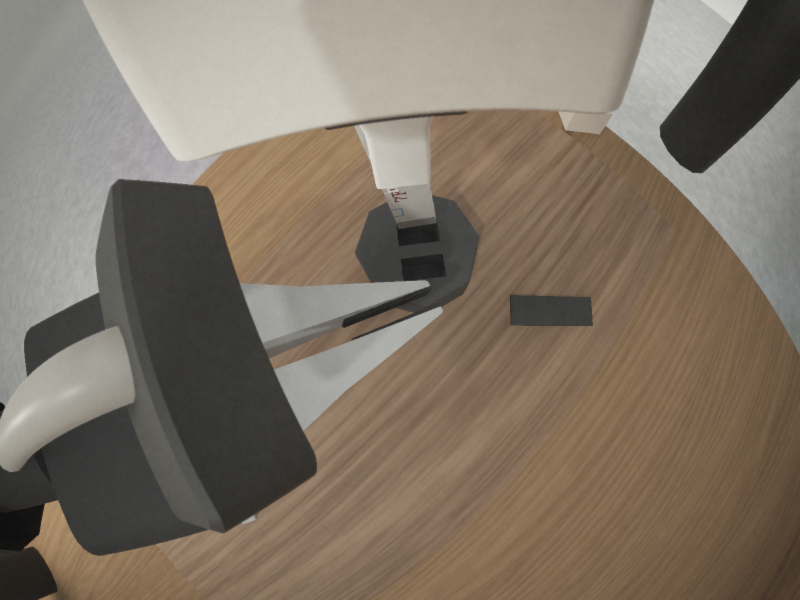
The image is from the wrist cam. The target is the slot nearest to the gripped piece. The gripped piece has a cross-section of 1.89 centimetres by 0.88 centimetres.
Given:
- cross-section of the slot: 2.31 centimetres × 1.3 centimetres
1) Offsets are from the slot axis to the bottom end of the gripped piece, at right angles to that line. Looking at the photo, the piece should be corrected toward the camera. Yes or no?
No
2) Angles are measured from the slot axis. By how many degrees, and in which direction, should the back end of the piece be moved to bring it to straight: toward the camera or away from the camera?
2°, toward the camera
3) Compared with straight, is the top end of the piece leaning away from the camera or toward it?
Away
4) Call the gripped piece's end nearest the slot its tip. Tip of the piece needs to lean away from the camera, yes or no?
Yes
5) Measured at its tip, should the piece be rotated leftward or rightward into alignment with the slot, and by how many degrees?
Leftward, 7°
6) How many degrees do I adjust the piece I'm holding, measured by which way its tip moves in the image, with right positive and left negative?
-7°
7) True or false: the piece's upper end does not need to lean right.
false
